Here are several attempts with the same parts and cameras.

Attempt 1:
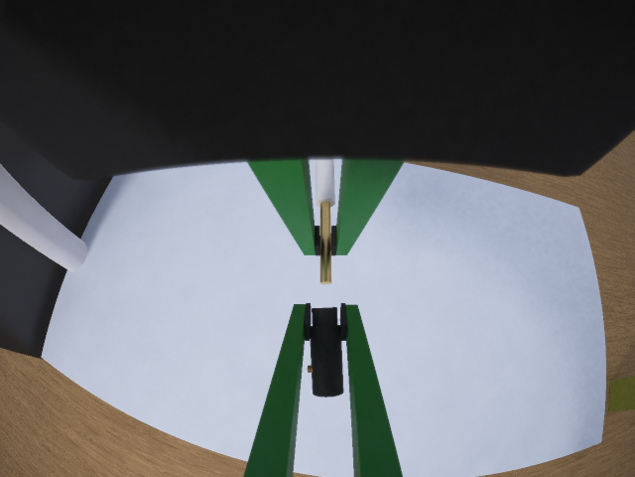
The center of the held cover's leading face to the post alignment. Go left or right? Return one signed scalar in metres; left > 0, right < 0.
-0.0008
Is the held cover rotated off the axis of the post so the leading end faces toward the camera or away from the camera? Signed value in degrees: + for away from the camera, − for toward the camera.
-10
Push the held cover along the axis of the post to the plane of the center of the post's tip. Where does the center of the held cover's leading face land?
(324, 282)

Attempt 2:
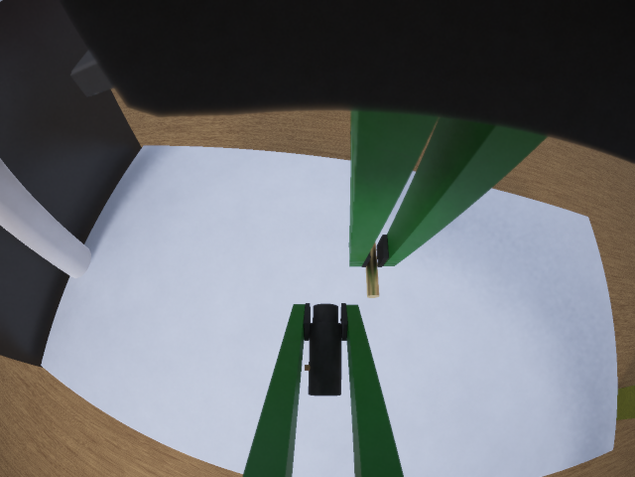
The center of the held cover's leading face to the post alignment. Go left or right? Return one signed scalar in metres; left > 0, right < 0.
-0.0232
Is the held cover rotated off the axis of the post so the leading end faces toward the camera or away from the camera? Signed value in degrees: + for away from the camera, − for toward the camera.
0
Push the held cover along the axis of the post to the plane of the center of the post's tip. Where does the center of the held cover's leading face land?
(325, 301)

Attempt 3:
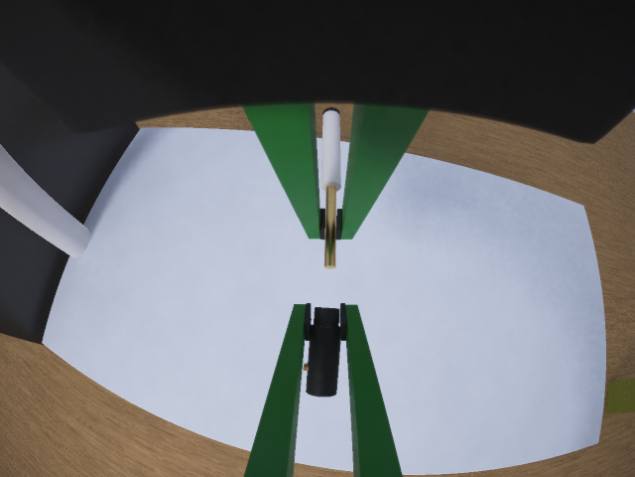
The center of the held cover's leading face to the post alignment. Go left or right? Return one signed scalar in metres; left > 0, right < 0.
-0.0009
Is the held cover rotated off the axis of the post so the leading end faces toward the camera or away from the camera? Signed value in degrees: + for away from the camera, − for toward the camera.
-9
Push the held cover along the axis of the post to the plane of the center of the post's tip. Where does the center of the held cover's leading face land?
(328, 269)

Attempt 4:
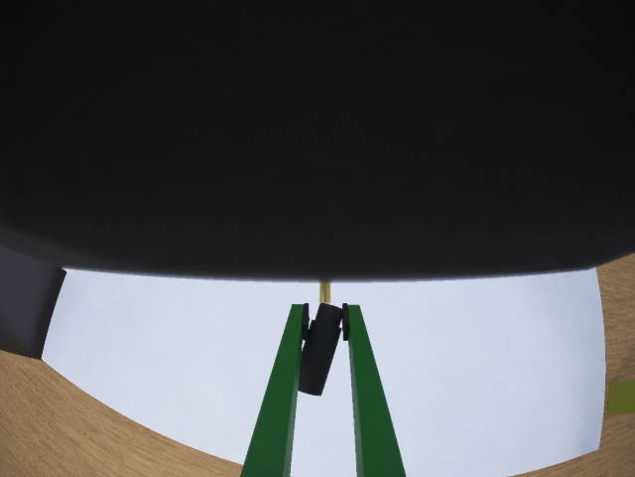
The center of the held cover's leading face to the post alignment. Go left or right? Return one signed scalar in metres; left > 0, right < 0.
0.0035
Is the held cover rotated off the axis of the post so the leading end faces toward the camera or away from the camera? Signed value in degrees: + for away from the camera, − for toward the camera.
-1
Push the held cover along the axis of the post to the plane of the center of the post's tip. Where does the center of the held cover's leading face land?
(332, 302)

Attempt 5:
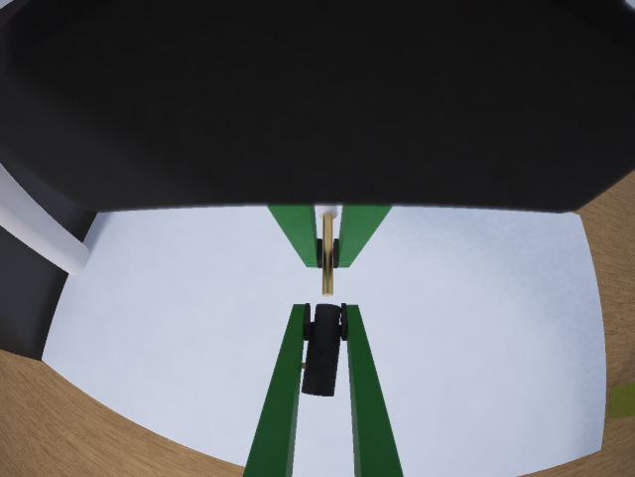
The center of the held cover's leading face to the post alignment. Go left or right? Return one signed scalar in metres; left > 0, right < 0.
0.0005
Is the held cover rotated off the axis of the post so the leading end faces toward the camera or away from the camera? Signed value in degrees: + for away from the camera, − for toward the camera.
0
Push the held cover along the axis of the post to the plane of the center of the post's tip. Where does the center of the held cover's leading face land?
(328, 293)

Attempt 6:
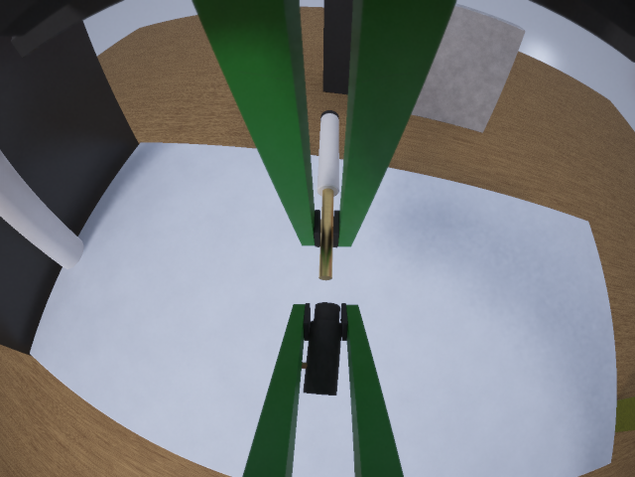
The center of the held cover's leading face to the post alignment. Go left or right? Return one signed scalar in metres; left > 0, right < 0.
0.0015
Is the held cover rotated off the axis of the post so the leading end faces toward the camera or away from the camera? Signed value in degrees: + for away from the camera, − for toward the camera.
3
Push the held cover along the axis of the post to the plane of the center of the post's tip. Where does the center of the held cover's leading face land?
(328, 291)

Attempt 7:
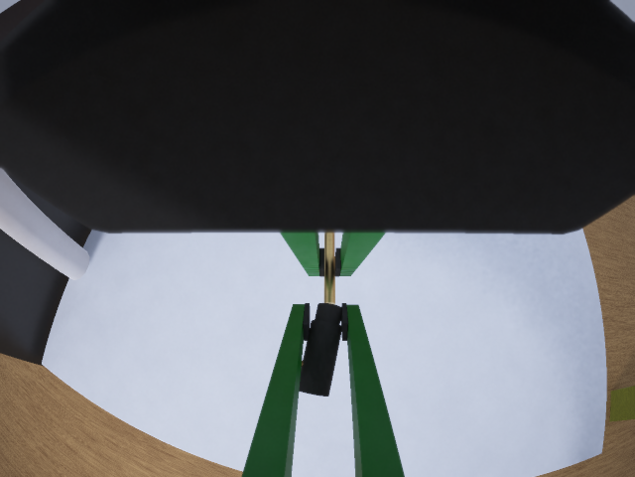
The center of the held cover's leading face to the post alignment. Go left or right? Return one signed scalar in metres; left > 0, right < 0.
0.0003
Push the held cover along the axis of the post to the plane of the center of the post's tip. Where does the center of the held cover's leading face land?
(330, 301)

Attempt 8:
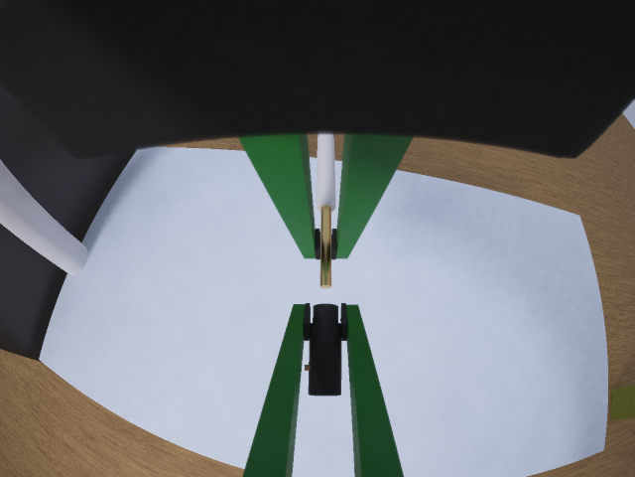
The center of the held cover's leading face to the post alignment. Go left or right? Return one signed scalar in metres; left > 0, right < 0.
0.0000
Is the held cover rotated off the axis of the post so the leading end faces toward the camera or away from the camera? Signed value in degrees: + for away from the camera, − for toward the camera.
0
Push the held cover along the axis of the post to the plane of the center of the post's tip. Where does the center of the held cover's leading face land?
(325, 286)
